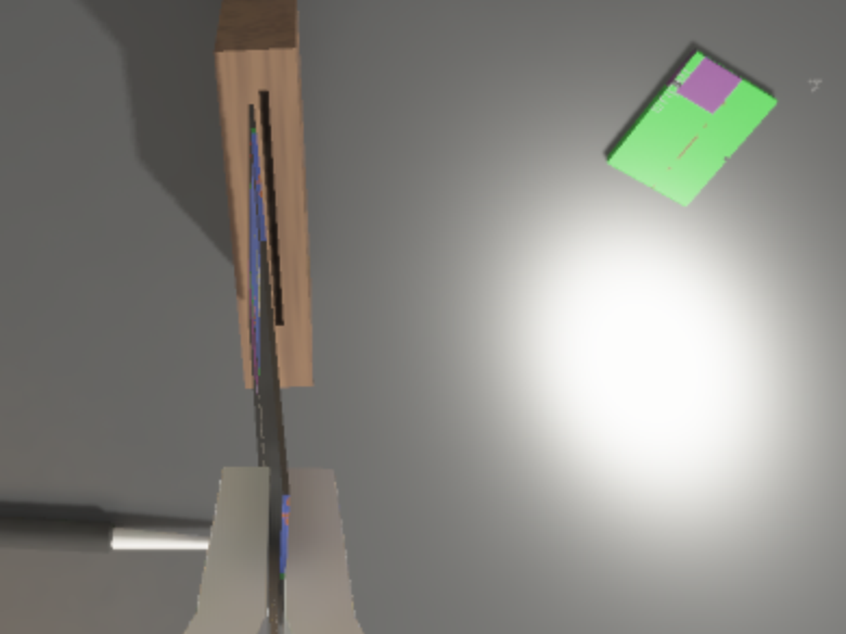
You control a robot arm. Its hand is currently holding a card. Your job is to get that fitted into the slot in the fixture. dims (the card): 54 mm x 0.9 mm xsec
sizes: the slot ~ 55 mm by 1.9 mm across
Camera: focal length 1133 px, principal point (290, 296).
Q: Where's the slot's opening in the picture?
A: (272, 215)
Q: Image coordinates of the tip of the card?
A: (250, 217)
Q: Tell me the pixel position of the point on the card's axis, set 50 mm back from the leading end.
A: (266, 413)
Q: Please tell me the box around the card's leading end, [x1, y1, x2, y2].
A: [247, 109, 253, 309]
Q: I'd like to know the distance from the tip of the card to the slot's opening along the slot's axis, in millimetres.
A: 7.1 mm
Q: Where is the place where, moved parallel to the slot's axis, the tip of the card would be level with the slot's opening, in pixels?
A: (251, 200)
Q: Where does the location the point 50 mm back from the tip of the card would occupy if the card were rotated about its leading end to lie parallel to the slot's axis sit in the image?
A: (240, 373)
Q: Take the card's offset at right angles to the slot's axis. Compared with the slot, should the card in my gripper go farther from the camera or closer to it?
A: It should go farther from the camera.
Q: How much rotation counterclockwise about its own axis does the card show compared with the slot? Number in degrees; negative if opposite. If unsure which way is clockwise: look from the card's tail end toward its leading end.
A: -4
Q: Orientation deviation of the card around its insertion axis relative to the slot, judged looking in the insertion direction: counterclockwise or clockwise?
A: clockwise
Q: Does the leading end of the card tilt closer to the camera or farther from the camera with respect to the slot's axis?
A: Closer
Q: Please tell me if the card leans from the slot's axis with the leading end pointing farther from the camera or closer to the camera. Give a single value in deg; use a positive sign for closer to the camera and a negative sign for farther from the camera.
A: 10
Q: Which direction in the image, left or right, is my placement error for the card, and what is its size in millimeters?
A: Left, 4.3 mm
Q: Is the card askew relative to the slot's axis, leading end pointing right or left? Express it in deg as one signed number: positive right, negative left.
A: -5
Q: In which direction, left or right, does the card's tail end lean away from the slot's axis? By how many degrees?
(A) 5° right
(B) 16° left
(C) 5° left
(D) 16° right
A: A
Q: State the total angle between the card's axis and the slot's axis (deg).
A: 11°
